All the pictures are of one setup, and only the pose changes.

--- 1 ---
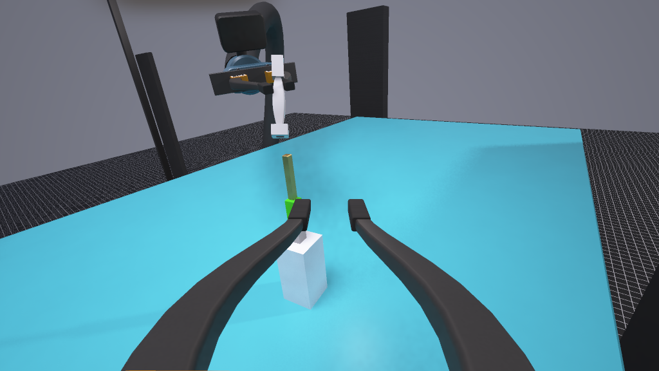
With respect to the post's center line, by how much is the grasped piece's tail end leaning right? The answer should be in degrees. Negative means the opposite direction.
+6.0
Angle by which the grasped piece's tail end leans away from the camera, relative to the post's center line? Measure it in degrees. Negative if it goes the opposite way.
+24.6
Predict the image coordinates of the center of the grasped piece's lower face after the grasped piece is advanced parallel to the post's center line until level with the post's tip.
[283, 156]
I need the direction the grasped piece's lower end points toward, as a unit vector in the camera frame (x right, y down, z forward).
[0.04, 1.00, -0.03]

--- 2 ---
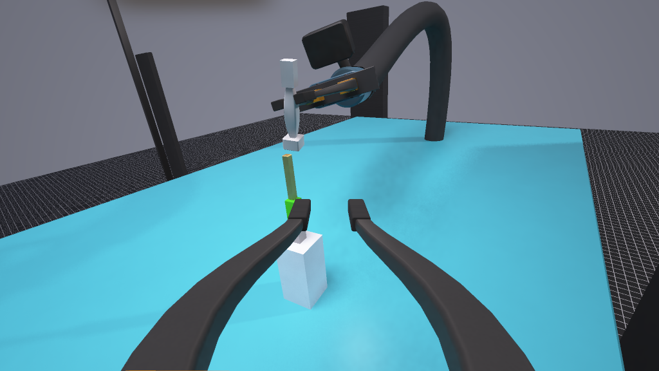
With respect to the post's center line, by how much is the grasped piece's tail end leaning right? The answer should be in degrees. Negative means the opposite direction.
+3.1
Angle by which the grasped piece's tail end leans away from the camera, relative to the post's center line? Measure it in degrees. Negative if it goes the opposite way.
-11.2
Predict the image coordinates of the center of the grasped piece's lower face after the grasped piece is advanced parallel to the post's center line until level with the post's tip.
[295, 156]
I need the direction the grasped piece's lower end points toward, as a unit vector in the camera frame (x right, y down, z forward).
[-0.01, 0.83, 0.56]

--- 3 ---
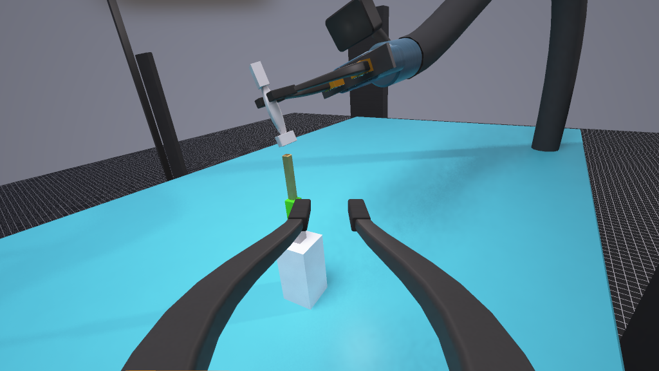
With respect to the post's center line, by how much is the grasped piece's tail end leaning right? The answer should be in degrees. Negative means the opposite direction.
-15.3
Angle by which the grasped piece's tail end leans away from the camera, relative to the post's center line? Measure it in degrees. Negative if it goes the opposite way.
+11.2
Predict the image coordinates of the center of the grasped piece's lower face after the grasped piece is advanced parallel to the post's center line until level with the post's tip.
[289, 155]
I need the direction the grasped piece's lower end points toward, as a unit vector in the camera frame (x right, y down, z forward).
[0.36, 0.90, 0.24]

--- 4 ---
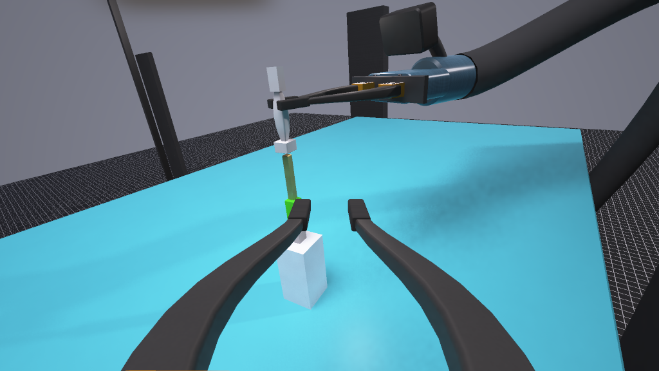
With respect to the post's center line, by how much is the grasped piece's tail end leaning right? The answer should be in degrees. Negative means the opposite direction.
+0.2
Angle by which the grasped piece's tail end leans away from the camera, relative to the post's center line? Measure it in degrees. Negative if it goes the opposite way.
-0.1
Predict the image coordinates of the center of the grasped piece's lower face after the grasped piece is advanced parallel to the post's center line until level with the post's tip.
[286, 154]
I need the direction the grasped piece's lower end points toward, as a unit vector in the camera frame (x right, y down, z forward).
[0.07, 0.91, 0.40]

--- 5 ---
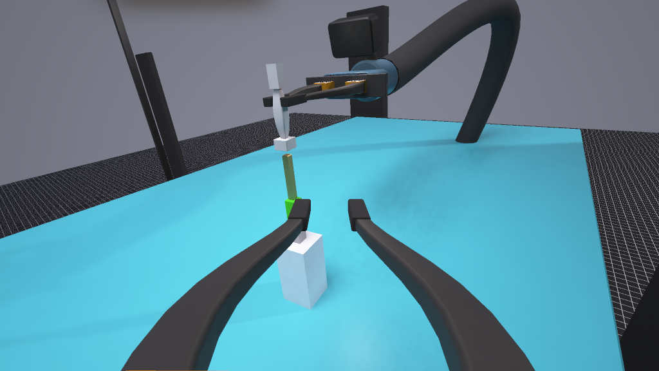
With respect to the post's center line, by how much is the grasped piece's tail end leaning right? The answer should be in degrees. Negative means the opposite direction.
0.0
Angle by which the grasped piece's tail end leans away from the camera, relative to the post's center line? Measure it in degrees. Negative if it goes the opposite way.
0.0
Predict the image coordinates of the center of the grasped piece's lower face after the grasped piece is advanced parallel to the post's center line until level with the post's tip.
[286, 154]
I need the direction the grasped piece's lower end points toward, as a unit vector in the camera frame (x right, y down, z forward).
[0.07, 0.91, 0.40]

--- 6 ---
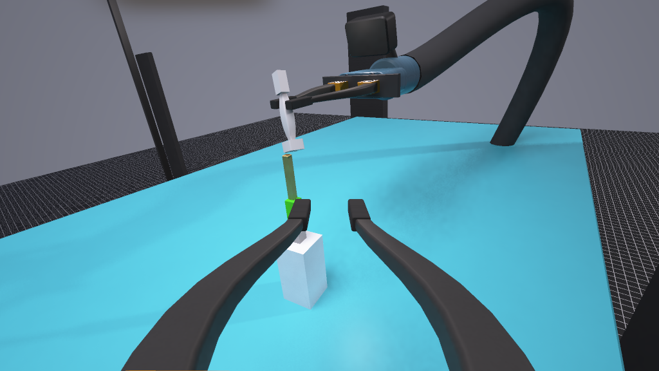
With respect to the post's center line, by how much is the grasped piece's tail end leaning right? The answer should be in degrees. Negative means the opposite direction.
-3.7
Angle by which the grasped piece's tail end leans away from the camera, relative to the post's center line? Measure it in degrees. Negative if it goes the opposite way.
+19.5
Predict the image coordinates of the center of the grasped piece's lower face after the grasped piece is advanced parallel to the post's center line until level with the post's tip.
[294, 154]
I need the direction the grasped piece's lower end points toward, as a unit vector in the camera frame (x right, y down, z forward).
[0.19, 0.98, 0.08]

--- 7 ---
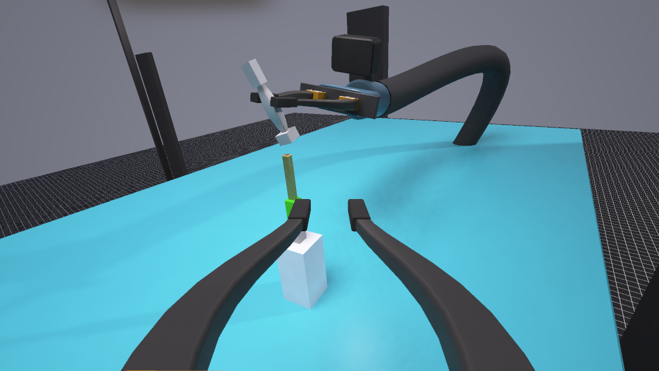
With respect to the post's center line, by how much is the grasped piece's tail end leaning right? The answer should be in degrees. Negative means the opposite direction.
-20.7
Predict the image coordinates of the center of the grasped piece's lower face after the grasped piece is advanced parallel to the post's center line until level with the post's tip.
[292, 154]
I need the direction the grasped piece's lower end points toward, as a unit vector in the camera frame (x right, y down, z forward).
[0.42, 0.81, 0.41]

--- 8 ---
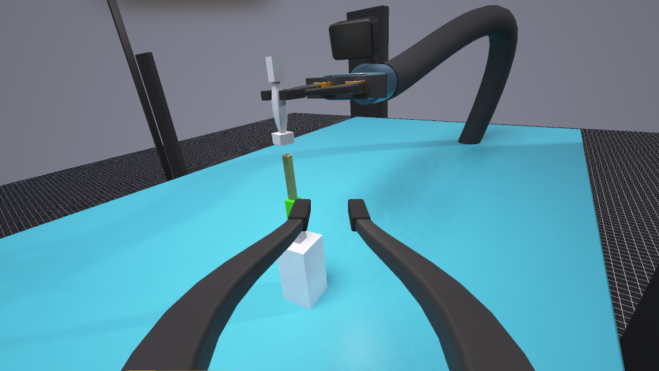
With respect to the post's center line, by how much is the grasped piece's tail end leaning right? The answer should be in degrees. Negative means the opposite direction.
+1.0
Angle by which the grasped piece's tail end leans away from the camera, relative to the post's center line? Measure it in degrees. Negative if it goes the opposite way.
+1.7
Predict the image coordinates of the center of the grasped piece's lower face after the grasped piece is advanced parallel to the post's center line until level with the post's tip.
[285, 155]
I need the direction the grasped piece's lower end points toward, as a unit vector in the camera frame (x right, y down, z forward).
[0.06, 0.93, 0.37]
